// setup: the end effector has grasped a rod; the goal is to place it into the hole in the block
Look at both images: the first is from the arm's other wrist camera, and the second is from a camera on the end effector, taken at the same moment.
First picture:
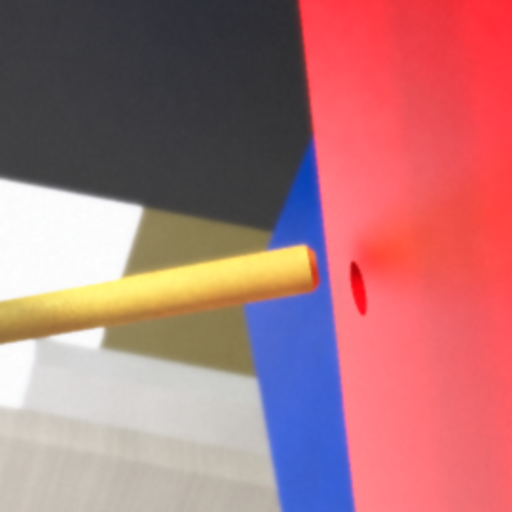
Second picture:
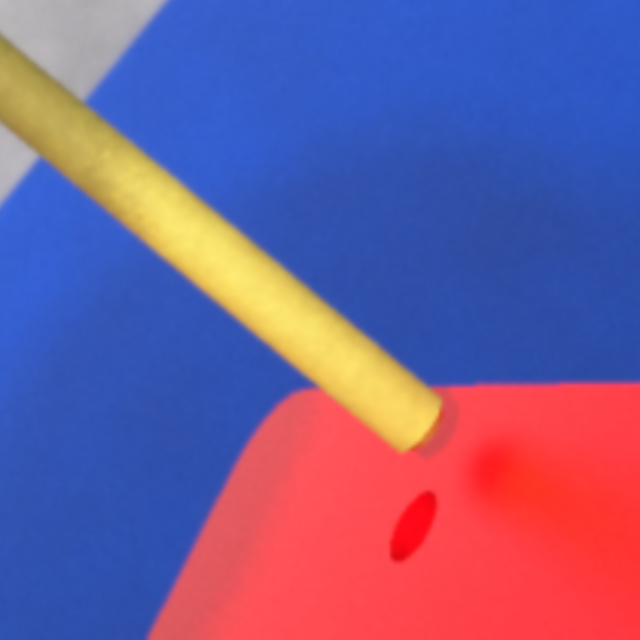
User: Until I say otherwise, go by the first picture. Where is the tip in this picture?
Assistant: (316, 267)
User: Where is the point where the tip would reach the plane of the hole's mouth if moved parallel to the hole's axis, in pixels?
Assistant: (340, 262)
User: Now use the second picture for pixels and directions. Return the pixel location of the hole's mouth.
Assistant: (413, 526)
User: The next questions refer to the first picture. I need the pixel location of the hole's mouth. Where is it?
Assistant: (358, 288)
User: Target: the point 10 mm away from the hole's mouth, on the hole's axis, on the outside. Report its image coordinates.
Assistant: (236, 310)
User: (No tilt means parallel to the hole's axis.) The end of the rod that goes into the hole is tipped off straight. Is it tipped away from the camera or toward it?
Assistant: toward
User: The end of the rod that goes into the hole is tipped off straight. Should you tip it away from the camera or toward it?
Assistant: away
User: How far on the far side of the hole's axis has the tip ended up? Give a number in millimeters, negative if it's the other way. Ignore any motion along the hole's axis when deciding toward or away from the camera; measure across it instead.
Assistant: 4.7
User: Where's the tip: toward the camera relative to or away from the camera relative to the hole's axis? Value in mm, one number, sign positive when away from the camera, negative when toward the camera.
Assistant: 4.7
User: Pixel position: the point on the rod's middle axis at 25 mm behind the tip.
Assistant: (37, 316)
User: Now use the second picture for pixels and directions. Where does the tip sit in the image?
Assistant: (426, 430)
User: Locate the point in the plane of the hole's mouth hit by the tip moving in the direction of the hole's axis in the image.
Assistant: (454, 448)
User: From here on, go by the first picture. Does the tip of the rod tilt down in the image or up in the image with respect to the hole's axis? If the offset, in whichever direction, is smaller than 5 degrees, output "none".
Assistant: none
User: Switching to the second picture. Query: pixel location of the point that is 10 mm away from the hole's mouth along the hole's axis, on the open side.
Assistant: (274, 438)
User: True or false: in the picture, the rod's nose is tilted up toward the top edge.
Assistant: False
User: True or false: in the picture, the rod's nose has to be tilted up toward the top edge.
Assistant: True
